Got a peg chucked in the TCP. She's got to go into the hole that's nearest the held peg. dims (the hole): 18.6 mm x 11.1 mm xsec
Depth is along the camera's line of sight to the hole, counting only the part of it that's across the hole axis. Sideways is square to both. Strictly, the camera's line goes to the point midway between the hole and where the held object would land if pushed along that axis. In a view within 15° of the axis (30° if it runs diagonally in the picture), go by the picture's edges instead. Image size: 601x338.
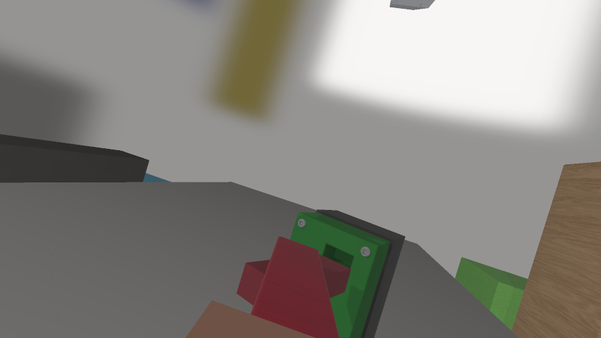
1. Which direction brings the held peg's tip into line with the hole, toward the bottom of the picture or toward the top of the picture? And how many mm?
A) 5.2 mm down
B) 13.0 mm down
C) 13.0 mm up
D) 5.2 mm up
D
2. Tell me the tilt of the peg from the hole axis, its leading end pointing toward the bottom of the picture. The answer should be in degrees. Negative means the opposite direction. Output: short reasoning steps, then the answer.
Leading end at x=331, y=272
10 mm back along its center line: x=321, y=274
If it were straight, that would be at x=321, y=275
The difference has a component of 1.4 px toward the top of the picture
At about 2.37 px/mm, that's 1.4 / 2.37 = 0.6 mm
Its tail end leans asin(0.6 / 10) = 3° that way, so its leading end points toward the bottom of the picture
Final answer: 3
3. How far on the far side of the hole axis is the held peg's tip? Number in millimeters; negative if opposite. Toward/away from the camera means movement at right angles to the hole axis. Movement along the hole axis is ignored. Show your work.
Leading end at x=331, y=272, hole at x=336, y=258
Gap along the axis ≈ 28.4 mm
Pushed straight in, it lands at x=352, y=263
Its miss has a component of 12.9 px nearer to the camera
Scale that way ≈ 1.56 px/mm
Offset = 12.9 / 1.56 = 8.3 mm
Final answer: -8.3
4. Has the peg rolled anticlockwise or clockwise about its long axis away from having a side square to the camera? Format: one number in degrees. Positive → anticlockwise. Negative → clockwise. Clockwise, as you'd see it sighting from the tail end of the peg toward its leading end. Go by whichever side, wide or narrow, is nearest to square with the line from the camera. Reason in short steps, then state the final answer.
Across its leading end, its midline runs from x=328, y=283 to x=334, y=261
Square to the camera, that would run from x=334, y=283 to x=328, y=260
So it's rolled about 36° clockwise
Final answer: -36
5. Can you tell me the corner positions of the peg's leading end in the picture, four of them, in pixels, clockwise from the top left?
x=318, y=253, x=351, y=269, x=344, y=291, x=312, y=274
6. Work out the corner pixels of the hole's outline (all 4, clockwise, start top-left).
x=325, y=243, x=353, y=256, x=347, y=275, x=320, y=260
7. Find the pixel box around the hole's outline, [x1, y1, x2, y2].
[320, 243, 353, 275]
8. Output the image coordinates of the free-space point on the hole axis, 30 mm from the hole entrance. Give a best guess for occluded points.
x=312, y=266
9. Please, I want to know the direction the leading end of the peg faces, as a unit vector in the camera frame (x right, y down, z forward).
[0.54, 0.20, 0.82]
